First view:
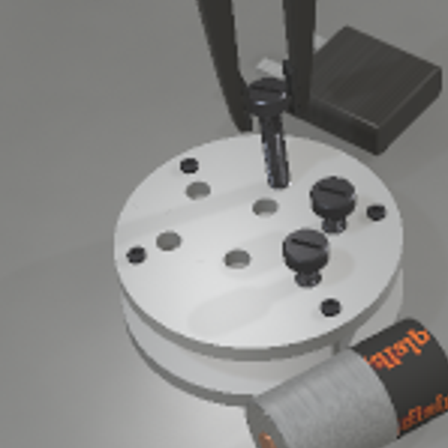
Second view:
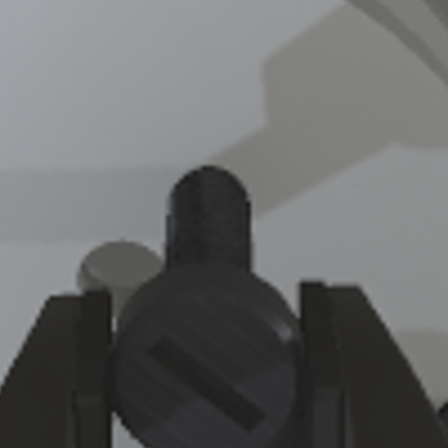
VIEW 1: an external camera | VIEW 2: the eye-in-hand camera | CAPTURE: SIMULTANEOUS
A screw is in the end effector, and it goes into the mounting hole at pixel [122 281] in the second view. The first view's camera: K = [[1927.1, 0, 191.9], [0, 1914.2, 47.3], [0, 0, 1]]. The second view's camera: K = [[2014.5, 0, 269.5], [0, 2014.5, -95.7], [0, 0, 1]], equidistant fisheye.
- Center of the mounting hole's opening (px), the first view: [265, 207]
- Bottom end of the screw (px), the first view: [279, 183]
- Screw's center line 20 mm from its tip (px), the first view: [273, 138]
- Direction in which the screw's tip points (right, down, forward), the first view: [0.14, 0.81, 0.57]
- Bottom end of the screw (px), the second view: [209, 204]
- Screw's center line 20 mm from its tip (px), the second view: [208, 281]
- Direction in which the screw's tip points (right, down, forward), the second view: [-0.02, -0.19, 0.98]
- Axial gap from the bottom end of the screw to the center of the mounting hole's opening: 1 mm
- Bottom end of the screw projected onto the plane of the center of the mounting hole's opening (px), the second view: [208, 201]
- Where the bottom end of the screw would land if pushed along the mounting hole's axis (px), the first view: [279, 184]
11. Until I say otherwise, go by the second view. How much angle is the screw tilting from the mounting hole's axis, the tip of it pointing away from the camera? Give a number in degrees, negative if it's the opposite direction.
7
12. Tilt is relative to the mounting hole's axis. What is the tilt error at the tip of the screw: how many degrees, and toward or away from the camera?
7° away from the camera
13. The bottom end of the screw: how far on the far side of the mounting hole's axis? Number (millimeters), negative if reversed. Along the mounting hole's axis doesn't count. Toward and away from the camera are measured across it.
-9
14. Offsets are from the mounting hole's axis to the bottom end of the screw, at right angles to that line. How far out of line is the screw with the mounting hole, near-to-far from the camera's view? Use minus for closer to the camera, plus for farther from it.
-9 mm
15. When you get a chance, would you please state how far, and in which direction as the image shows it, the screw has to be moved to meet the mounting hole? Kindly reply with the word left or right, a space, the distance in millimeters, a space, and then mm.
left 8 mm
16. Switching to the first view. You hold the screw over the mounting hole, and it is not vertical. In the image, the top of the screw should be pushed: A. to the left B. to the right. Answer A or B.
B
